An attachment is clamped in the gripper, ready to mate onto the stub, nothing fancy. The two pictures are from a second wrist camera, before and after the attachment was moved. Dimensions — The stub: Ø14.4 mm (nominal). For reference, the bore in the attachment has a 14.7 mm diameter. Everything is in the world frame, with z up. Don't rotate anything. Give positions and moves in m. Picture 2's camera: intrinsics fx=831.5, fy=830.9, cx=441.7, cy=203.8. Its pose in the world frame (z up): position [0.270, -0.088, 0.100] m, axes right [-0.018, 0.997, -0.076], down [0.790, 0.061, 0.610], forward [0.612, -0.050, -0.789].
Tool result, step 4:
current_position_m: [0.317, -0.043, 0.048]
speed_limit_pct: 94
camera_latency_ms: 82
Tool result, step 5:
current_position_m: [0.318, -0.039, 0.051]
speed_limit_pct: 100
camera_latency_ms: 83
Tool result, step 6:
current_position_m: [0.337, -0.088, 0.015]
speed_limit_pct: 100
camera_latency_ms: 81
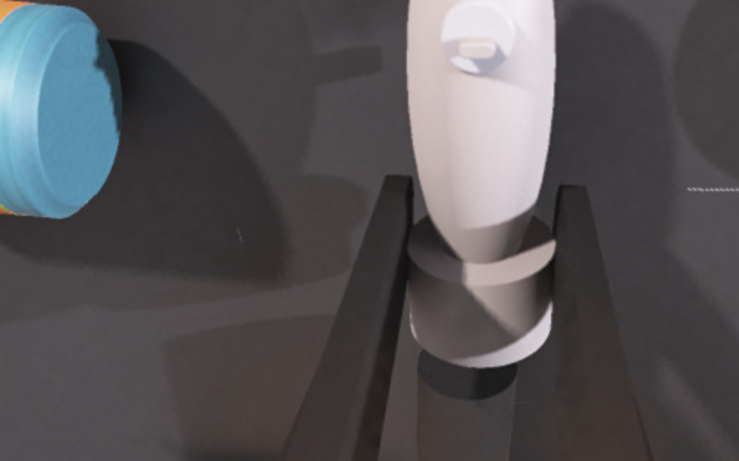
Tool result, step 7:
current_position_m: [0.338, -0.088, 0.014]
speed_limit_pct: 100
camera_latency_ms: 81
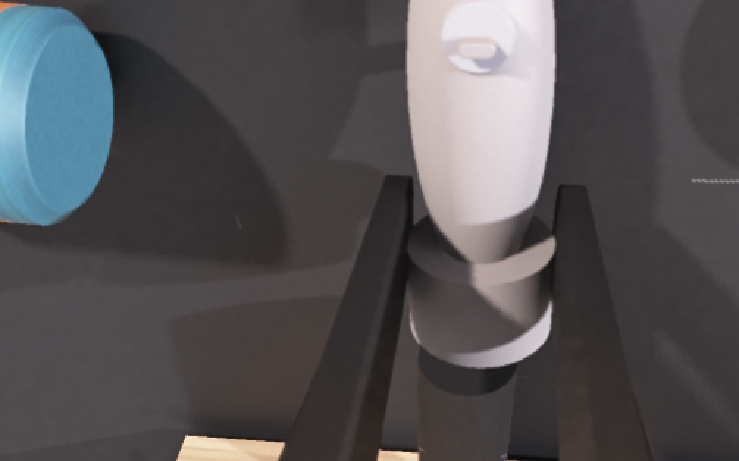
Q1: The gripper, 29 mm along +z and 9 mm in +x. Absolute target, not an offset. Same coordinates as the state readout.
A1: [0.347, -0.088, 0.043]
